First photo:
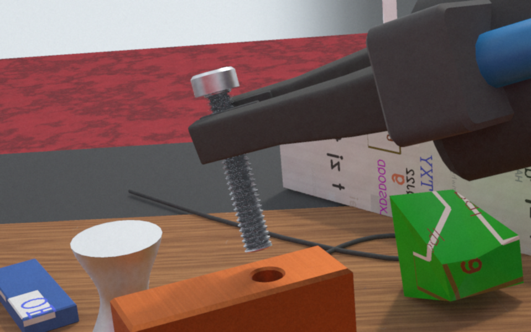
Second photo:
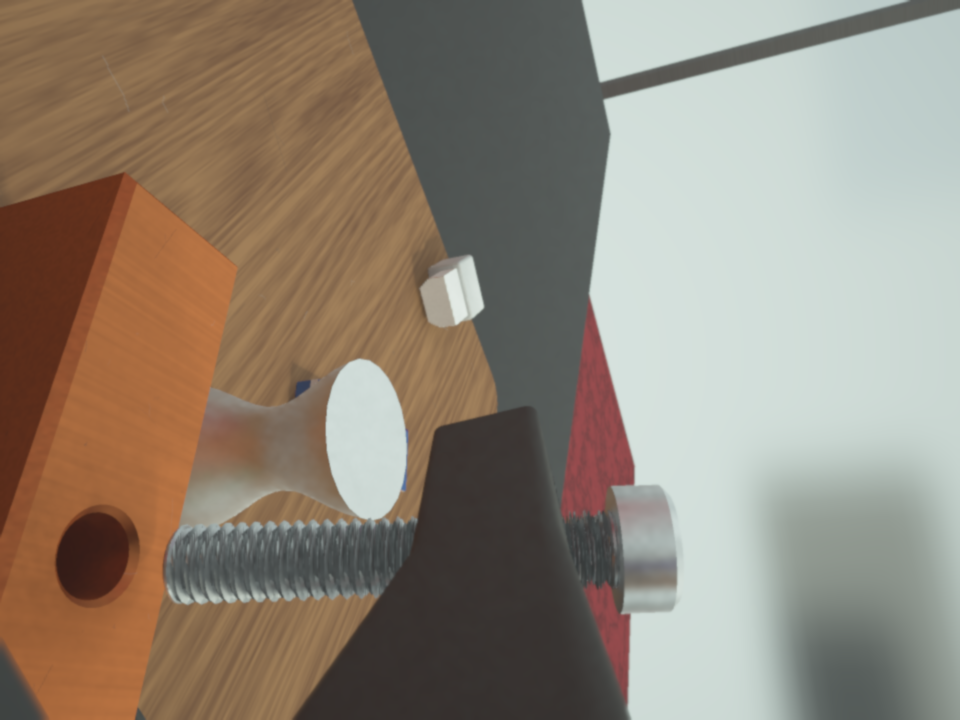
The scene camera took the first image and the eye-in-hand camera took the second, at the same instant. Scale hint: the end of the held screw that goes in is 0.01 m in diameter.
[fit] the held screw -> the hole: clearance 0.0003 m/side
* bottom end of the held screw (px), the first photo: (258, 249)
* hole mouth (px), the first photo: (267, 274)
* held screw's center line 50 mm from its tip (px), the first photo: (221, 107)
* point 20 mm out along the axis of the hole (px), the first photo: (262, 219)
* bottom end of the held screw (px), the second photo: (179, 564)
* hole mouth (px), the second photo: (100, 555)
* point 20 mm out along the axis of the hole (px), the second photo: (232, 547)
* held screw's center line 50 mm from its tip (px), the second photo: (570, 550)
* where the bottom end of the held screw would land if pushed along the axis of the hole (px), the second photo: (137, 566)
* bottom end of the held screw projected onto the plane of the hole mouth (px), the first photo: (260, 267)
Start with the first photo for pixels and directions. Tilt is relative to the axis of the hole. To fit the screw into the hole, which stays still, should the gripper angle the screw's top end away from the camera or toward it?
Angle the top end 16 degrees toward the camera.
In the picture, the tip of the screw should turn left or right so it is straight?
left
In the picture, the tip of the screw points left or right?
right
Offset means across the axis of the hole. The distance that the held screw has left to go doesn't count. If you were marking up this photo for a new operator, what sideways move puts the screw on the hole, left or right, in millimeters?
Right, 2.1 mm
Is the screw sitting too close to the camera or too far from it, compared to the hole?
Too far
